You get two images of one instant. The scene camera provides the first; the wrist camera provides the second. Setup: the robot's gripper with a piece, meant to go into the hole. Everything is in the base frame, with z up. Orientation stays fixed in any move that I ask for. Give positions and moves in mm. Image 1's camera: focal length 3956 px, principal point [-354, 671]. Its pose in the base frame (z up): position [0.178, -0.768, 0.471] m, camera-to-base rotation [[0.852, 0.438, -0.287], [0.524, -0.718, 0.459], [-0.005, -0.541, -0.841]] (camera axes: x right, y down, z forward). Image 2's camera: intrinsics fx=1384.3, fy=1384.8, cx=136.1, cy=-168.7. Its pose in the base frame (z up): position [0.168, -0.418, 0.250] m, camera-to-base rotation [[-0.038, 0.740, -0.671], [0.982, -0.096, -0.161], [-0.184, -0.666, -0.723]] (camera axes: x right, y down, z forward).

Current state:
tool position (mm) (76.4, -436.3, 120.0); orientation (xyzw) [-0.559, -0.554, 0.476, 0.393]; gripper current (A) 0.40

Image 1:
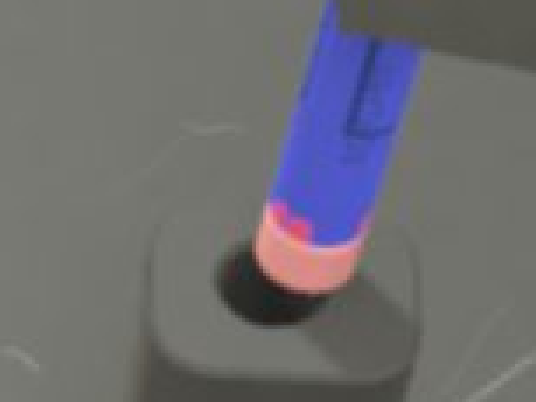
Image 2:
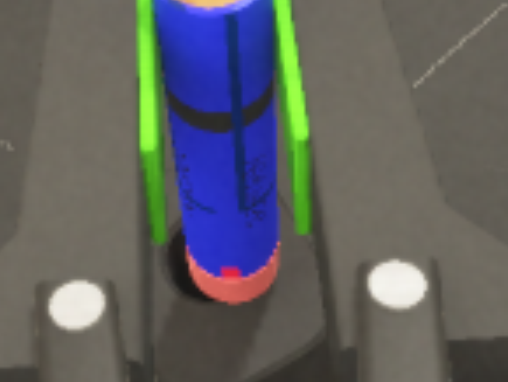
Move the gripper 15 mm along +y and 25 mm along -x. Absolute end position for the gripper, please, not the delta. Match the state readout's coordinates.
(51.4, -421.3, 120.0)
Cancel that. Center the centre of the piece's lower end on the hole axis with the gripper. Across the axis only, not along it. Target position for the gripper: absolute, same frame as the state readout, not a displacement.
(73.9, -440.0, 120.0)
